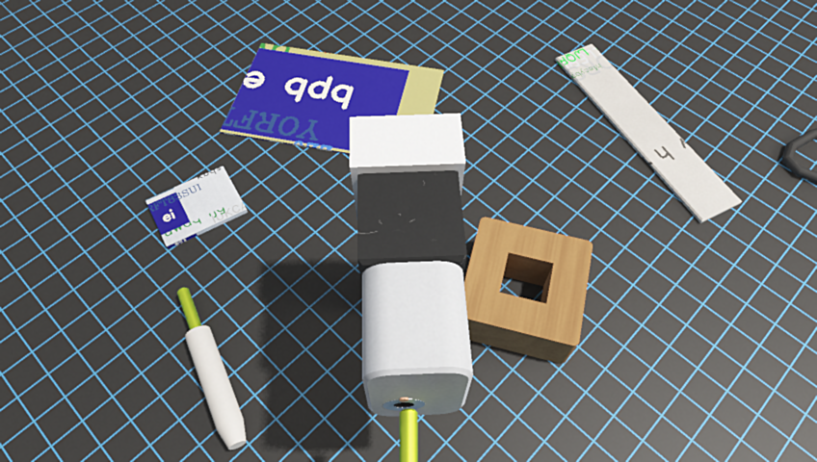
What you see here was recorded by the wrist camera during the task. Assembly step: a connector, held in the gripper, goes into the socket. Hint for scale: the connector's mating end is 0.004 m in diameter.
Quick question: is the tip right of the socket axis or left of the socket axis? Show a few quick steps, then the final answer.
Tip at (408, 409), socket at (403, 404)
Gap along the axis ≈ 1.2 mm
Pushed straight in, it lands at (408, 404)
Its miss has a component of 4.3 px right
Scale that way ≈ 4.47 px/mm
Offset = 4.3 / 4.47 = 1.0 mm
Final answer: Right

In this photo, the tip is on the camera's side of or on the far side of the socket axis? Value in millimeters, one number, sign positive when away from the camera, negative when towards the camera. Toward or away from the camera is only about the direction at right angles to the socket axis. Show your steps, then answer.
Tip at (408, 409), socket at (403, 404)
Gap along the axis ≈ 1.2 mm
Pushed straight in, it lands at (408, 404)
Its miss has a component of 0.3 px towards the camera
Scale that way ≈ 1.19 px/mm
Offset = 0.3 / 1.19 = 0.3 mm
Final answer: -0.3

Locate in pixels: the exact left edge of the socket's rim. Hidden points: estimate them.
(393, 405)

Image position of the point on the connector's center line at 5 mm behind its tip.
(408, 433)

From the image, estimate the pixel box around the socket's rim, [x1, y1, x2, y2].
[393, 402, 414, 407]

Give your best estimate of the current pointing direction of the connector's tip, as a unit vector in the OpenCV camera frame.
[0.00, -0.87, 0.50]

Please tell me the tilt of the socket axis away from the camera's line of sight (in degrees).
75

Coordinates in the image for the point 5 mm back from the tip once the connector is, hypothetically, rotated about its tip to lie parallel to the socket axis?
(409, 433)
